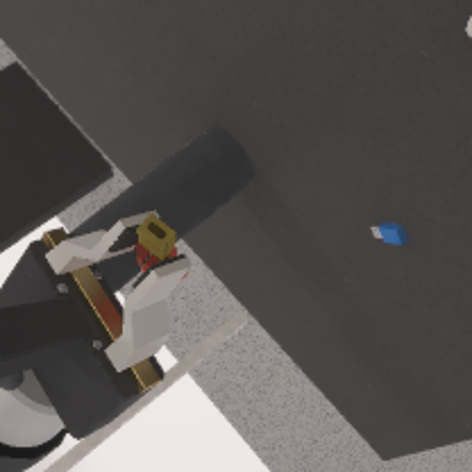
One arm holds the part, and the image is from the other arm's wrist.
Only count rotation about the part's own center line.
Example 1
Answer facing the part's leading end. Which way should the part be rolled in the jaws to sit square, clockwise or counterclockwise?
clockwise
